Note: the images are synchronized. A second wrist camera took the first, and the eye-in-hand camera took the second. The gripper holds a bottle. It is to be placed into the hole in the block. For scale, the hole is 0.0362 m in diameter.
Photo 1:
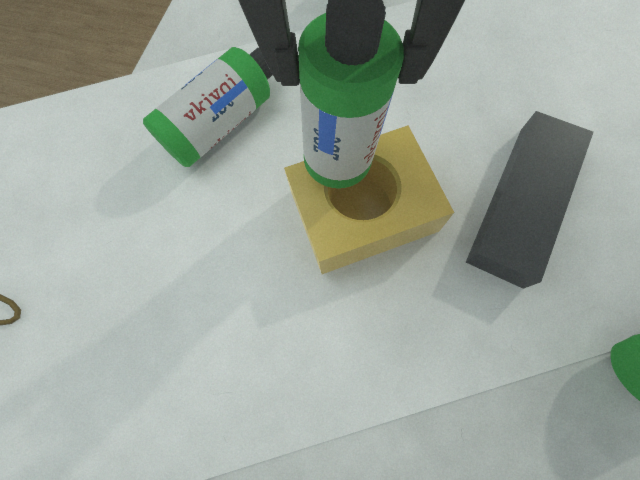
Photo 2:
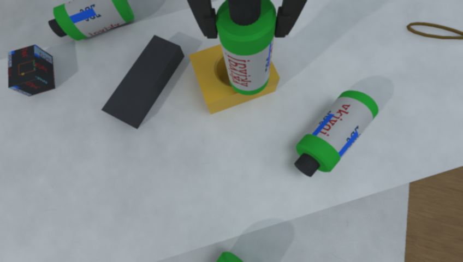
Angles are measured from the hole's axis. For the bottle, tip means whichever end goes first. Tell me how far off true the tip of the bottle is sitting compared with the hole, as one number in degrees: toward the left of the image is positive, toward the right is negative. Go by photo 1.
4.2°
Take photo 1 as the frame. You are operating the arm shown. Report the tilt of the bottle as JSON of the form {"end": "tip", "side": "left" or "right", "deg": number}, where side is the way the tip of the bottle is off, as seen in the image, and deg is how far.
{"end": "tip", "side": "left", "deg": 4.2}
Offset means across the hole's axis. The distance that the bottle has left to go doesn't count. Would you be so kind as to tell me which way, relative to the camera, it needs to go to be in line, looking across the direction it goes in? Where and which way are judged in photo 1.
Toward the camera
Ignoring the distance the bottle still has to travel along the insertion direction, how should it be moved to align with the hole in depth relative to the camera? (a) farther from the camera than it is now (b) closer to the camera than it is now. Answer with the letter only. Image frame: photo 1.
b
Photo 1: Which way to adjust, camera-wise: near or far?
Near.
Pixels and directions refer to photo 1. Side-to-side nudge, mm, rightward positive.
13.8 mm
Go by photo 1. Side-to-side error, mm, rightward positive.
-13.8 mm
